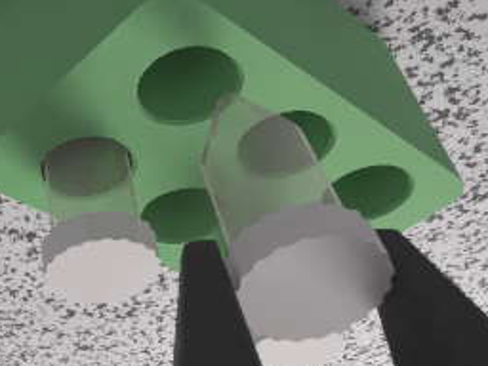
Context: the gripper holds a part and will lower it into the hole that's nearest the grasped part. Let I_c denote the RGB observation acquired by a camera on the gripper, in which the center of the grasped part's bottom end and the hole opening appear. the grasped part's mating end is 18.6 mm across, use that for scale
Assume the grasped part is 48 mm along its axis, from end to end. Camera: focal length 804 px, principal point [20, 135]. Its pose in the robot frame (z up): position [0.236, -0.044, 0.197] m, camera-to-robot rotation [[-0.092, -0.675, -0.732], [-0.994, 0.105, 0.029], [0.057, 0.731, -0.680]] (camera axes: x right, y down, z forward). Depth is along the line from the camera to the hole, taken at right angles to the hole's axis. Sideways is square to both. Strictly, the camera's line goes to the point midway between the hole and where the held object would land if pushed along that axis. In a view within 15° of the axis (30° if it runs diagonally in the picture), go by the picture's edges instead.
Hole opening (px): [188, 87]
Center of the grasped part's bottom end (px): [229, 102]
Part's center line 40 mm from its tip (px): [296, 253]
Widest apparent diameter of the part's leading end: 25 px
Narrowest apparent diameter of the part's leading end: 19 px
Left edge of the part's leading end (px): [217, 106]
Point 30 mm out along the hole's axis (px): [222, 207]
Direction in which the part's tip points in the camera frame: [-0.05, -0.61, 0.79]
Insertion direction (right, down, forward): [-0.06, -0.73, 0.68]
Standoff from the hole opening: 6.0 mm
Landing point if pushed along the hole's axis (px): [222, 80]
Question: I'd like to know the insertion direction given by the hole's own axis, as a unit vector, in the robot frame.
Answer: [0.00, 0.00, -1.00]
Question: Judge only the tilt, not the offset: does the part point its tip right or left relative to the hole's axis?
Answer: Left
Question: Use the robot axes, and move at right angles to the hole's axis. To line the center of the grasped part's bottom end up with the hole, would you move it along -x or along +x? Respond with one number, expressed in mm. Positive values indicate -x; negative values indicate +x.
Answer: 0.9
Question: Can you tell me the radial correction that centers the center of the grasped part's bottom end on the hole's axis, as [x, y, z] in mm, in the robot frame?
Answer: [-0.9, 6.6, 0.0]
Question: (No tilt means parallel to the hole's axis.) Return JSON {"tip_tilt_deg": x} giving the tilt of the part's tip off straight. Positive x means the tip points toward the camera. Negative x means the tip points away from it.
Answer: {"tip_tilt_deg": -9}
